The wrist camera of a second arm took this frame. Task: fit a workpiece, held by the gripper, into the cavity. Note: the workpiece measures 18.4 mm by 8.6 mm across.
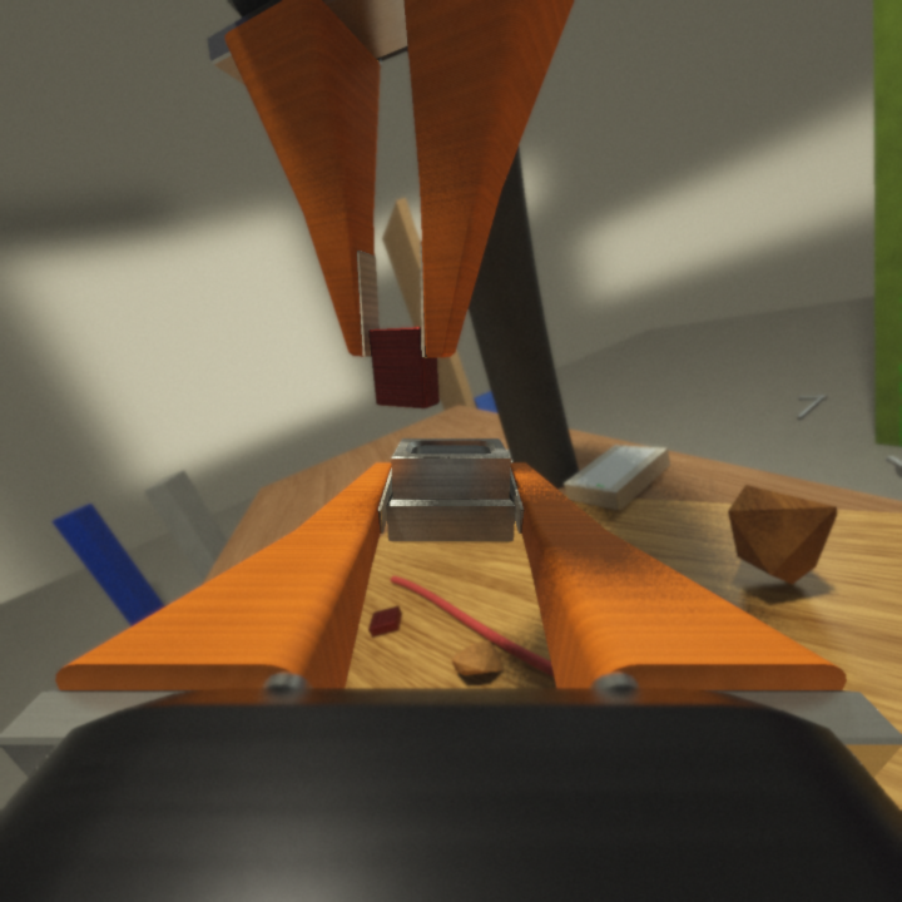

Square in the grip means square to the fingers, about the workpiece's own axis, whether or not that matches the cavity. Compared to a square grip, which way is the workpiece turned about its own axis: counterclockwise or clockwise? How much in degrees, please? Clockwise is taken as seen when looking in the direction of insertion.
3° clockwise
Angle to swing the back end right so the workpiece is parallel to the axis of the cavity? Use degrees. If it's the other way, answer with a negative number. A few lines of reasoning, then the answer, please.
Leading end at (407,404)
20 mm back along its center line: (402,334)
If it were straight, that would be at (405,334)
The difference has a component of 3.1 px left
At about 3.57 px/mm, that's 3.1 / 3.57 = 0.9 mm
Its back end leans asin(0.9 / 20) = 3° that way, so its leading end points right
Answer: 3
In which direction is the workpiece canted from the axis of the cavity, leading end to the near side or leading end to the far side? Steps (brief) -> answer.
If it were straight, the workpiece would be seen about 82° from end-on
It's seen about 80° from end-on
Its back end leans 82 - 80 = 2° to the near side, so its leading end points to the far side
Answer: far side
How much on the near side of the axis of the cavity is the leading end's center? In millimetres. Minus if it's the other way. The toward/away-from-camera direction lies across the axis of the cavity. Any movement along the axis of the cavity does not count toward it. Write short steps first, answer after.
Leading end at (407,404), cavity at (451,446)
Gap along the axis ≈ 11.5 mm
Pushed straight in, it lands at (408,442)
Its miss has a component of 5.0 px to the far side
Scale that way ≈ 0.82 px/mm
Offset = 5.0 / 0.82 = 6.1 mm
Answer: -6.1
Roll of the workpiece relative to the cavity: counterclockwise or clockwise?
clockwise
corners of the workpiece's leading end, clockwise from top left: (376,405), (392,400), (439,404), (425,409)
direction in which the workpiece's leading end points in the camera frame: [0.04, 0.95, 0.31]
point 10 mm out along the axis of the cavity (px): (451,412)
